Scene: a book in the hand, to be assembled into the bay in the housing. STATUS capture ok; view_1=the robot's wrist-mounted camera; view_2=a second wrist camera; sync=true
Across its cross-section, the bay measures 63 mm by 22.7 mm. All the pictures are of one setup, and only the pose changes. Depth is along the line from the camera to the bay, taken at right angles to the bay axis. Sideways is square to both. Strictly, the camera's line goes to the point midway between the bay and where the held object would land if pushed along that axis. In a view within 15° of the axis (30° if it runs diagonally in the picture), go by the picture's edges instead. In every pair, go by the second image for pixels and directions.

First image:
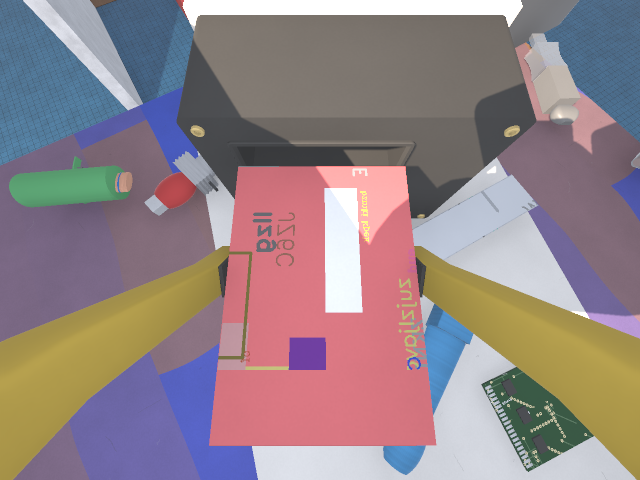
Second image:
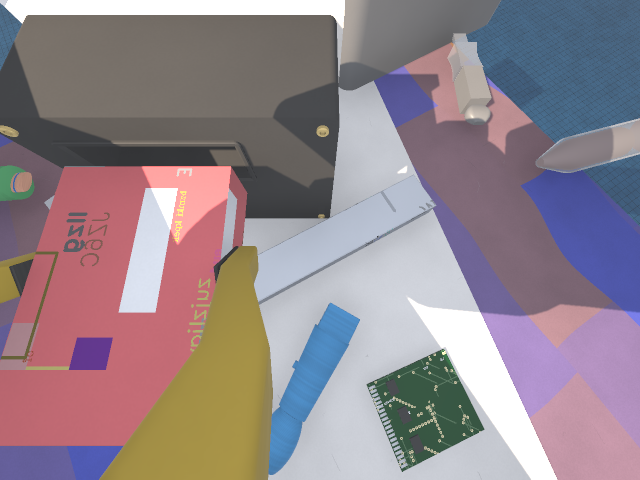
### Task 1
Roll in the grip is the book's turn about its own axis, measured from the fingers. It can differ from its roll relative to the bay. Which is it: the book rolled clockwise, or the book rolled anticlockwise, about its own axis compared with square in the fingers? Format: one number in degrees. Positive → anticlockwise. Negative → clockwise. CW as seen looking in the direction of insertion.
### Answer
0
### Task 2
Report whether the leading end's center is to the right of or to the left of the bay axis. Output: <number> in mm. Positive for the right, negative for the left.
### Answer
0.3
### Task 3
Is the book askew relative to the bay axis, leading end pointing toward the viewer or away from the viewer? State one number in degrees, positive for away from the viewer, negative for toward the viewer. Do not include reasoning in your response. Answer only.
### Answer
0
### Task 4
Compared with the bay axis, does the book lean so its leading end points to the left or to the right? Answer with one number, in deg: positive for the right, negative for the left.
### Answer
0
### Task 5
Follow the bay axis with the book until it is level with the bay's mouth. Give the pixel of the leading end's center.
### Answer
(167, 166)
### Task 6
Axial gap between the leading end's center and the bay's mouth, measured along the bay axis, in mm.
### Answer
6.7 mm

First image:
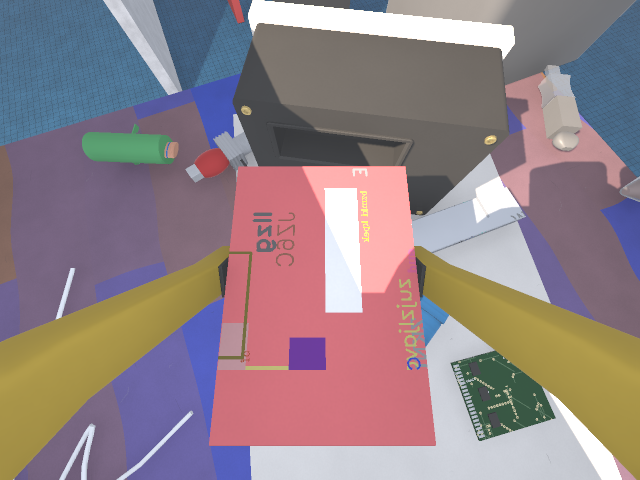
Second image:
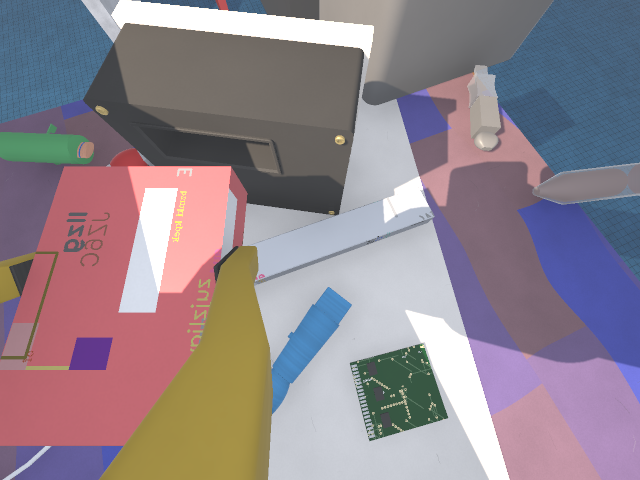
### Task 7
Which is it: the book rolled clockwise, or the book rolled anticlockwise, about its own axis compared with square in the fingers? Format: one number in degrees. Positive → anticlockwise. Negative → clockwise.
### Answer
0
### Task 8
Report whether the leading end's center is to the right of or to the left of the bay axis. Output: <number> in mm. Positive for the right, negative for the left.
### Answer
-13.5
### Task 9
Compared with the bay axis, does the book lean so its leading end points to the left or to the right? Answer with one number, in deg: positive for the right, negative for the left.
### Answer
-7
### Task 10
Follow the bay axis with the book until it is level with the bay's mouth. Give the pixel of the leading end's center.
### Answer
(186, 124)
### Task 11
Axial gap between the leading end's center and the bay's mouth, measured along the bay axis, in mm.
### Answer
28.3 mm

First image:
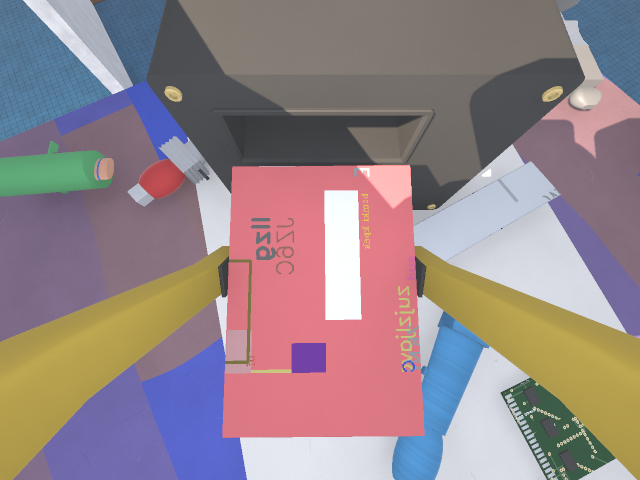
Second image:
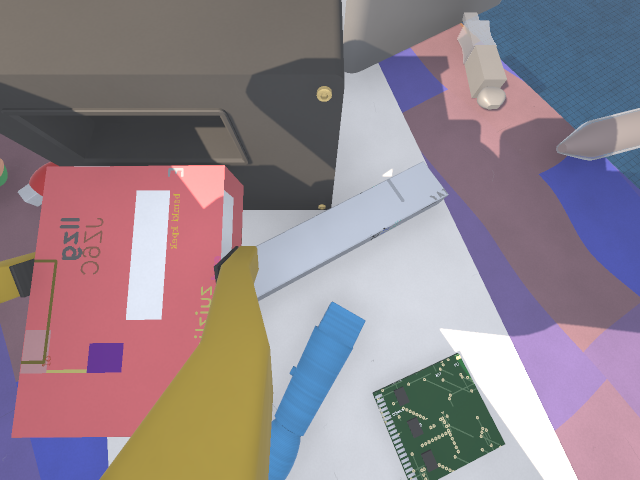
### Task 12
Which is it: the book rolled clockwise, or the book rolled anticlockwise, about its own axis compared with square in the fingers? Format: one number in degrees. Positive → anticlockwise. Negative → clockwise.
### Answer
0
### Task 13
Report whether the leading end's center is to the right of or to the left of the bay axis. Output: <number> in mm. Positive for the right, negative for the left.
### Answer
6.0
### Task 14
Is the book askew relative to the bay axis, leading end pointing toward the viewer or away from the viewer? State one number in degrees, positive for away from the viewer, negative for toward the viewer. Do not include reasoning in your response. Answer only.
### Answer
-7
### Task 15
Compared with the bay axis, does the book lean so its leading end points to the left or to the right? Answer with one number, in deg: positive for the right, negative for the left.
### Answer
-6
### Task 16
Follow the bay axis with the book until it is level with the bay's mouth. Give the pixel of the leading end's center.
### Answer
(159, 159)
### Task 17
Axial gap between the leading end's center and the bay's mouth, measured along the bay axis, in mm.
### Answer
7.9 mm

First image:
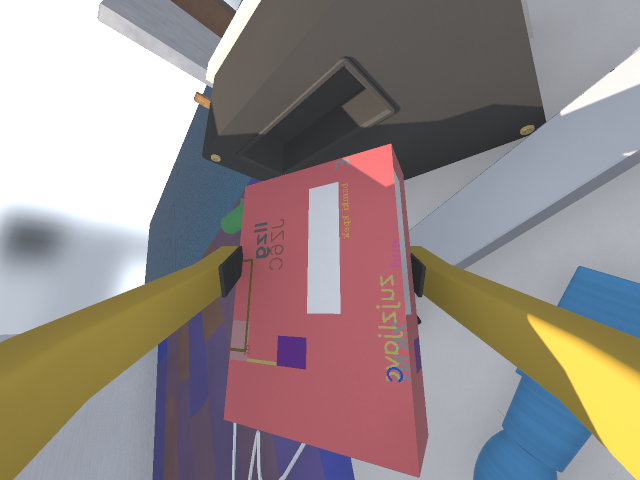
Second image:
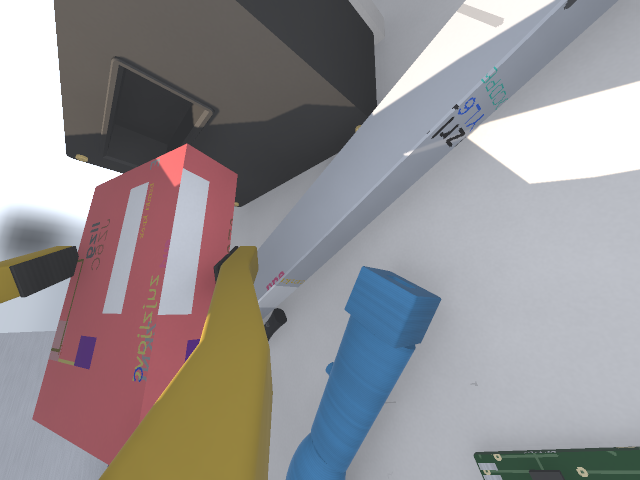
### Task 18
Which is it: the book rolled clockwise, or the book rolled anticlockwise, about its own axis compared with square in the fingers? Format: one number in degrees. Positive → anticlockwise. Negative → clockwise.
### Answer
28
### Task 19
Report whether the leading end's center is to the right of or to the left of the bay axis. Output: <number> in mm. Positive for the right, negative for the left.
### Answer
7.7
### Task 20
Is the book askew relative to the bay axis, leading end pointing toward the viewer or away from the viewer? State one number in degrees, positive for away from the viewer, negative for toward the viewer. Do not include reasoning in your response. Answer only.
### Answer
1
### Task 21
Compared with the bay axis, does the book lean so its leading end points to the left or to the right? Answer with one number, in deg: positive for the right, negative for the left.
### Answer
0
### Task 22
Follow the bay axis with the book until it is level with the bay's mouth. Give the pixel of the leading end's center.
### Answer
(170, 143)
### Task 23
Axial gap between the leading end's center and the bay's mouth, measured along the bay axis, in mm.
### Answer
17.1 mm

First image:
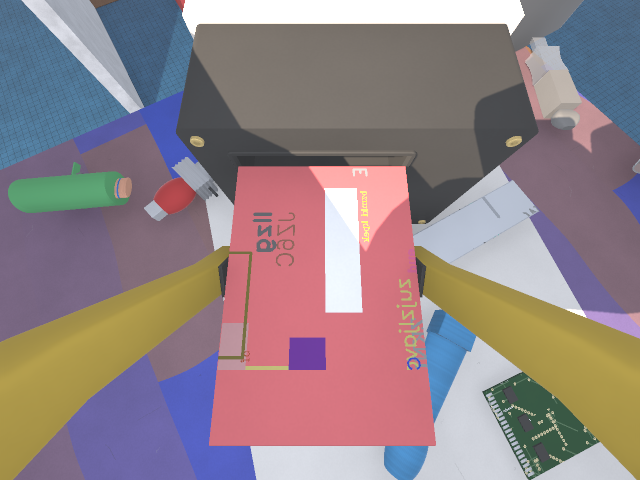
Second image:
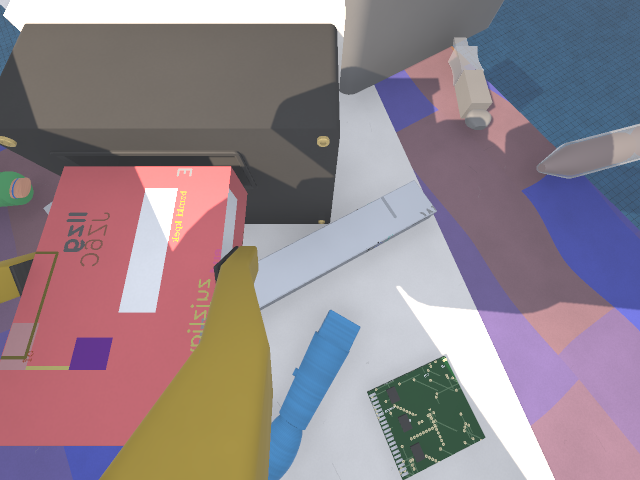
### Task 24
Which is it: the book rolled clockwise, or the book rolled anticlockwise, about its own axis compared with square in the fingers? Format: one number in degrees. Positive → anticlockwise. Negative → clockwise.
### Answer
0
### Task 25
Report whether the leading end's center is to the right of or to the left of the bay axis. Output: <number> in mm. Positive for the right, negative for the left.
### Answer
0.0
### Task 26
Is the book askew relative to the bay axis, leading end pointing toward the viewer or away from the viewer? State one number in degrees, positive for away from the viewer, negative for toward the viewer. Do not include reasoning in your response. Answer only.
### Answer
0
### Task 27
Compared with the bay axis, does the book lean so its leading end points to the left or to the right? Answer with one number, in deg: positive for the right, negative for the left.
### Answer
0
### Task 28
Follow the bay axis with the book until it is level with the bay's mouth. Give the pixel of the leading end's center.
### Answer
(166, 174)
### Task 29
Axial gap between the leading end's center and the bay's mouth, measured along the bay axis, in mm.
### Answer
3.0 mm
